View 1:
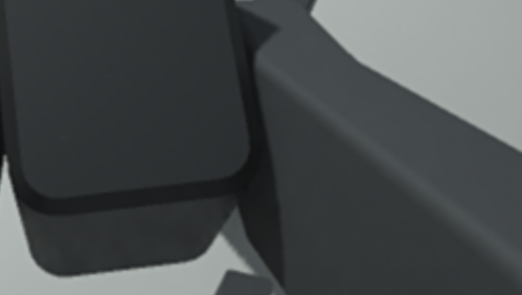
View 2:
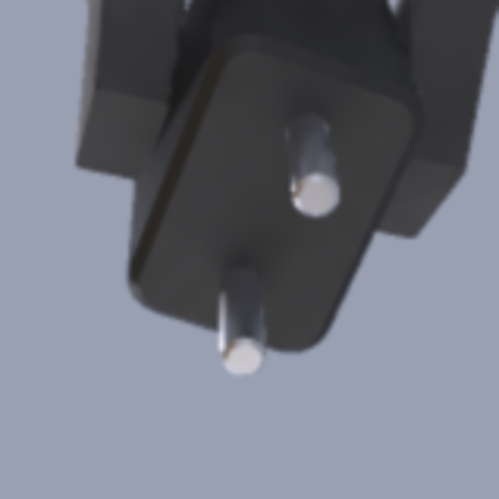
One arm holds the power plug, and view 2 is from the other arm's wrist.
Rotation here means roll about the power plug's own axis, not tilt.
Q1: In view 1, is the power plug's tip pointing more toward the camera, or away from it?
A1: away

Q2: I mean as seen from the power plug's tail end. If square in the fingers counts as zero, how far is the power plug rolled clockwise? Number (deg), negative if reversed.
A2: -7.0

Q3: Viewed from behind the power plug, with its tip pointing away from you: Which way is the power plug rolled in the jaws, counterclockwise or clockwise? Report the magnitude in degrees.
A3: 7.0° counterclockwise

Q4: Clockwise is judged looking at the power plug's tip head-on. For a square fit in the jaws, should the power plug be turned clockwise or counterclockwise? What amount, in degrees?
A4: 7.0° counterclockwise
